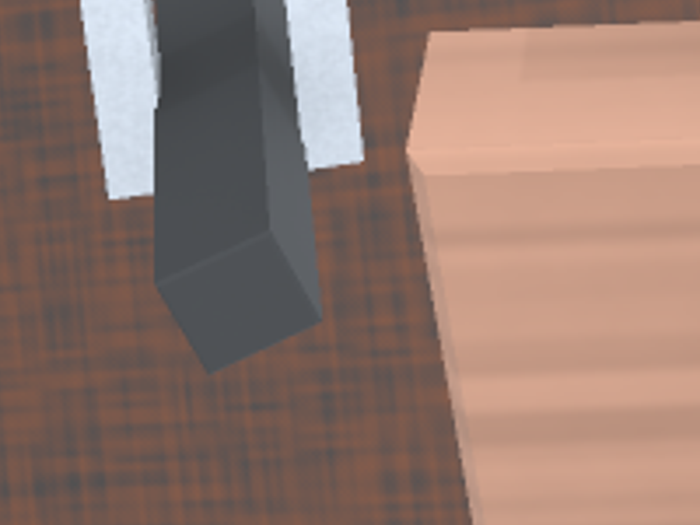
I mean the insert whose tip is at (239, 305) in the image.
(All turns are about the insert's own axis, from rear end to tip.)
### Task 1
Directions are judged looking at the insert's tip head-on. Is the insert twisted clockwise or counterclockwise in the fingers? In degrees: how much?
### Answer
19° counterclockwise
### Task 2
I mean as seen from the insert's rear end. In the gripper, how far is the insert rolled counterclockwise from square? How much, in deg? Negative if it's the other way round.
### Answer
-19
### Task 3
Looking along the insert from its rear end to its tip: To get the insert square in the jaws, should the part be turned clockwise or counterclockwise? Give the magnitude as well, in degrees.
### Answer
19° counterclockwise
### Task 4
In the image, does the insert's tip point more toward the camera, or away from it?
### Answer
Toward
